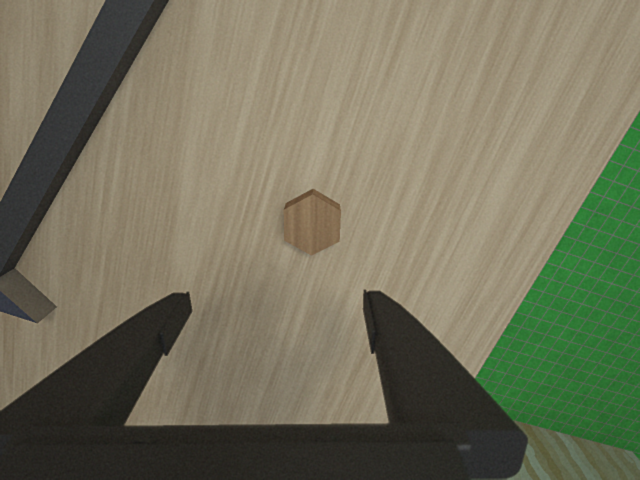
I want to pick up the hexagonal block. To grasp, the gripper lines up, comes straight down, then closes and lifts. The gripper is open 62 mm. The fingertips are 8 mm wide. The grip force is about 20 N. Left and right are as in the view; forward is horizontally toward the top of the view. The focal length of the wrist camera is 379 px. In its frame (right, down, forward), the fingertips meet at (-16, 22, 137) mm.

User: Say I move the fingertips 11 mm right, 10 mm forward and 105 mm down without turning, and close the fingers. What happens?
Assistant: It slips out as the fingers close.

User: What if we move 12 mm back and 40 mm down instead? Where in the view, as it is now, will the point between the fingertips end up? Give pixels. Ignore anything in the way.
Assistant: (287, 277)

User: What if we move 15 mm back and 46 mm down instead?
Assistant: (288, 277)

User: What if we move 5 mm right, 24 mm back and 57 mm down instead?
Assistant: (300, 282)

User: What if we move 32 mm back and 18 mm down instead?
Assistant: (284, 342)
